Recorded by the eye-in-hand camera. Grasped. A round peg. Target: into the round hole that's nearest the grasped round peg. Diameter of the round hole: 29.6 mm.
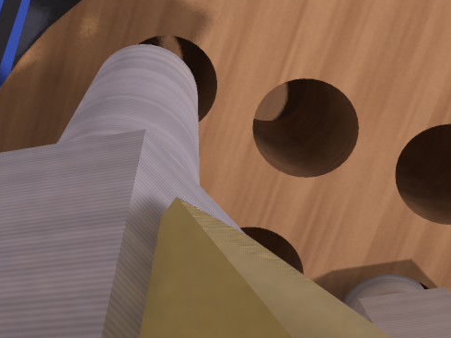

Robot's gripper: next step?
Swing the round peg's back end 3 deg to the right and 5 deg toward the top of the picture, pivoting on its tip. Shift the round peg 5.9 mm to the right and 2.0 mm toward the bottom of the picture. Then push it straight in.
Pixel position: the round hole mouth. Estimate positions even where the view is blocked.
(166, 84)
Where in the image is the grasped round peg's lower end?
(144, 94)
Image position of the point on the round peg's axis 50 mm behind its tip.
(119, 194)
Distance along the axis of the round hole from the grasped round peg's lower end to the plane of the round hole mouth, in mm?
Unclear when looking along the axis: roughly 14 to 31 mm. A look from the side would settle it.
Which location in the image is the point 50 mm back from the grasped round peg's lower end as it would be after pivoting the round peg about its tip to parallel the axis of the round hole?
(136, 169)
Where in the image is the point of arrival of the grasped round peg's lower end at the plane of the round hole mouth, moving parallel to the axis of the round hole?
(146, 77)
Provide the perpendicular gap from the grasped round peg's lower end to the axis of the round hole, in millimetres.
6.2 mm
